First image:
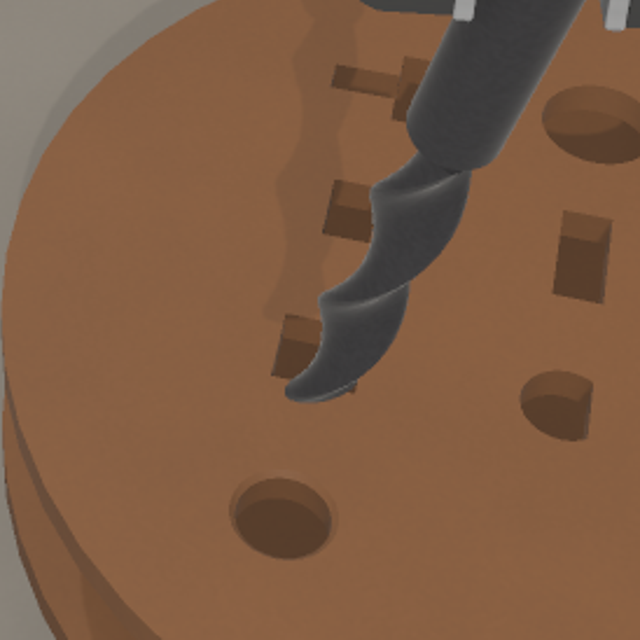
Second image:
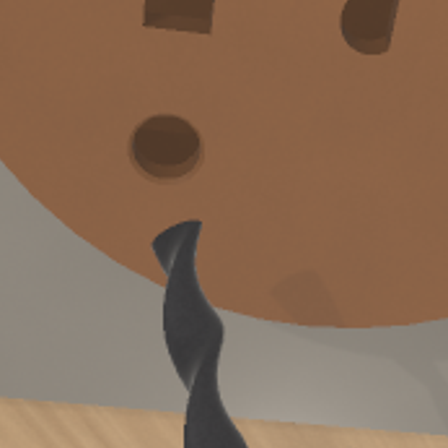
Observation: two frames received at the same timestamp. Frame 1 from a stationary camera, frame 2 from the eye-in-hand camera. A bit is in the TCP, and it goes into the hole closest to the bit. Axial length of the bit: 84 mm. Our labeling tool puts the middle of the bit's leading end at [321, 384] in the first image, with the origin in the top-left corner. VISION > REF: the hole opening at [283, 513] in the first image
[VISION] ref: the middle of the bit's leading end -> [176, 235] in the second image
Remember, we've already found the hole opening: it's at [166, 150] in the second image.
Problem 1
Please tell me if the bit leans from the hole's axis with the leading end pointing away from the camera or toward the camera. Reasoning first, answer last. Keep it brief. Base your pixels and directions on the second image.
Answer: Leading end at [176, 235]
30 mm back along its center line: [209, 410]
If it were straight, that would be at [173, 378]
The difference has a component of 35.1 px away from the camera
At about 6.41 px/mm, that's 35.1 / 6.41 = 5.5 mm
Its tail end leans asin(5.5 / 30) = 11° that way, so its leading end points toward the camera
Final answer: toward
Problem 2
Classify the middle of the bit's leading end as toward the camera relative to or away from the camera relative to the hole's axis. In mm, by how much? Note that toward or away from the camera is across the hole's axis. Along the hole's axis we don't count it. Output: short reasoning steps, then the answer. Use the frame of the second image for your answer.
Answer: The second image: leading end at [176, 235], hole at [166, 150]
The first image: leading end at [321, 384], hole at [283, 513]
Let g be the gap along the axis, d the offset away from the second image's camera, and s the offset to the right in the second image
s ≈ 1.8 mm
In the second image it looks 10.6 mm out along the axis: 0.5 g + 0.87 d - 0.01 s = 10.6
In the first image it looks 12.9 mm out along the axis: 0.58 g - 0.82 d = 12.9
Solving: g = 21.8 mm, d = -0.3 mm
Final answer: toward, 0.3 mm
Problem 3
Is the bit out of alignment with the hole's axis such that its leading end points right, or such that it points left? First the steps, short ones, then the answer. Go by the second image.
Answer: Leading end at [176, 235]
30 mm back along its center line: [209, 410]
If it were straight, that would be at [173, 378]
The difference has a component of 37.3 px right
At about 8.19 px/mm, that's 37.3 / 8.19 = 4.6 mm
Its tail end leans asin(4.6 / 30) = 9° that way, so its leading end points left
Final answer: left
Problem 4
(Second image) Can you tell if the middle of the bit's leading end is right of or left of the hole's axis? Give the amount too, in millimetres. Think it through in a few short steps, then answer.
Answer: Leading end at [176, 235], hole at [166, 150]
Gap along the axis ≈ 21.9 mm
Pushed straight in, it lands at [178, 148]
Its miss has a component of 12.2 px right
Scale that way ≈ 6.86 px/mm
Offset = 12.2 / 6.86 = 1.8 mm
Final answer: right, 1.8 mm
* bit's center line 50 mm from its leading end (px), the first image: [466, 107]
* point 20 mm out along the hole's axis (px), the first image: [300, 395]
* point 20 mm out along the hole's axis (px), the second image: [163, 228]
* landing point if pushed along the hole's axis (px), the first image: [301, 514]
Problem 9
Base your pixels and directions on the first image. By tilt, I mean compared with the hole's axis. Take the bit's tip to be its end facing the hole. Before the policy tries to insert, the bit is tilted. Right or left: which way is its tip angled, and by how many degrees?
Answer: Left, 9 degrees
